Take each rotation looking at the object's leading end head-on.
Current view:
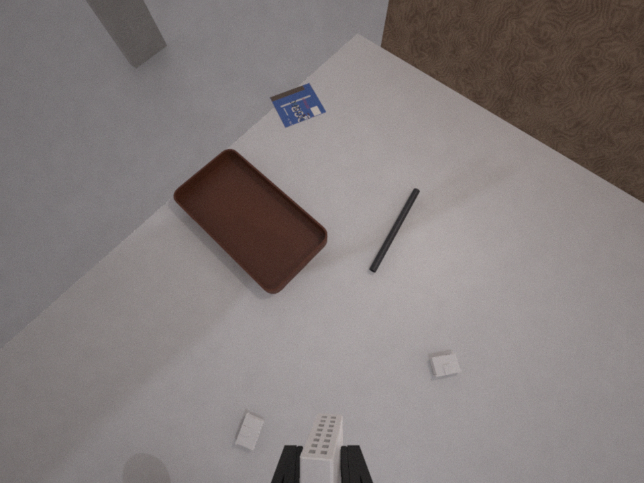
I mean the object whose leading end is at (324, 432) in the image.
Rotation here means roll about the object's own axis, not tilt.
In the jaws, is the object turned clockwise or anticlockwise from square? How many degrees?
Clockwise, 9°
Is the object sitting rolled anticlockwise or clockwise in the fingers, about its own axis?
Clockwise
